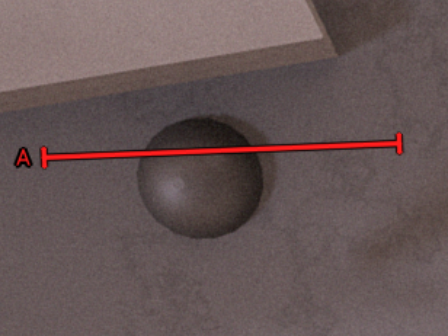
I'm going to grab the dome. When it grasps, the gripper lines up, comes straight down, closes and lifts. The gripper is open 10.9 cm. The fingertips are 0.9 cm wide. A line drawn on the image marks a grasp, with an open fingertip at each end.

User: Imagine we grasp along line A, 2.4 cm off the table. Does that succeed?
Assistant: No
